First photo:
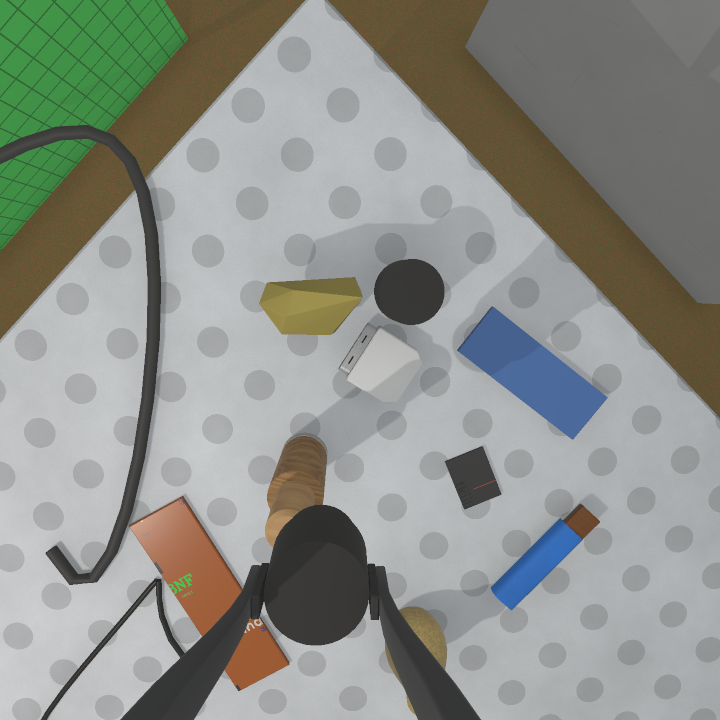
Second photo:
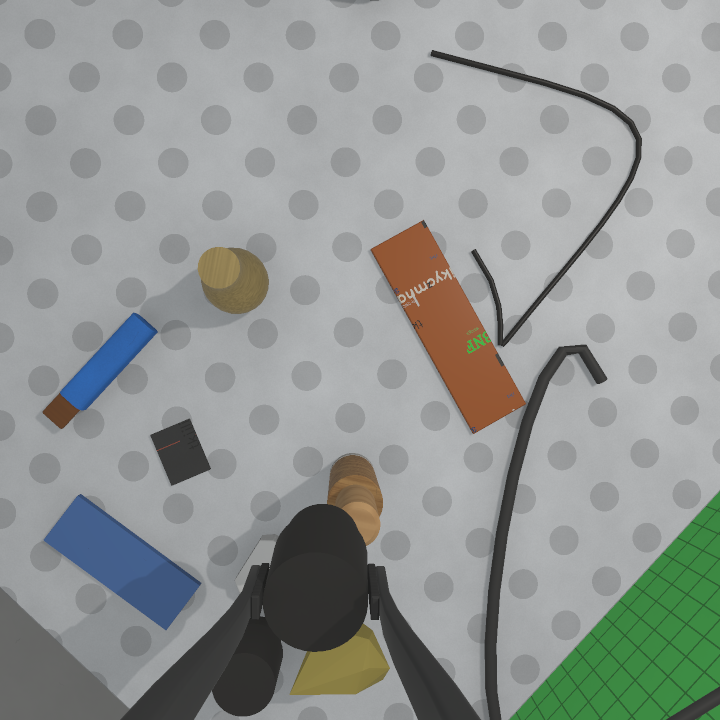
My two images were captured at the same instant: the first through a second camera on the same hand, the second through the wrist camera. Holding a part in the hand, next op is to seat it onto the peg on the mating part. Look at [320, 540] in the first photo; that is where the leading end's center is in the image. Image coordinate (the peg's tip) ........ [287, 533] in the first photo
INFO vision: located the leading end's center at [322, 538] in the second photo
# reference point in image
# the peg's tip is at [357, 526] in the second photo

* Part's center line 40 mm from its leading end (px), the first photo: [317, 588]
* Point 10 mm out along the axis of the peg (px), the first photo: [284, 545]
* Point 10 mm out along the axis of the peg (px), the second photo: [358, 534]
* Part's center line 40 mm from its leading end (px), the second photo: [316, 596]
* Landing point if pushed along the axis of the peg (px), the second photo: [323, 530]
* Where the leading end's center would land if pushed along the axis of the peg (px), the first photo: [321, 529]

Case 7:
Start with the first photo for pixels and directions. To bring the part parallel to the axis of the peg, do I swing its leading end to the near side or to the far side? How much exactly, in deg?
Near side, 7°

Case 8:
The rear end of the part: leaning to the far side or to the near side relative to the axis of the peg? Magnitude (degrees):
Near side, 7°

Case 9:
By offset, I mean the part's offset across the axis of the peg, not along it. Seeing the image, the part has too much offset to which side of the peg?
The right

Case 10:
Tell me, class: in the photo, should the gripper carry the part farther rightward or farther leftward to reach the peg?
It should carry it farther leftward.

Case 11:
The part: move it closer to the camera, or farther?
Farther

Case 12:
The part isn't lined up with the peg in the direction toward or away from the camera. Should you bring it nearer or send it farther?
Farther

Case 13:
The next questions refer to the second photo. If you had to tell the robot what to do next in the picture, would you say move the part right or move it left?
I'd say move it right.

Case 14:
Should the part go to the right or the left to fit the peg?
It should go to the right.
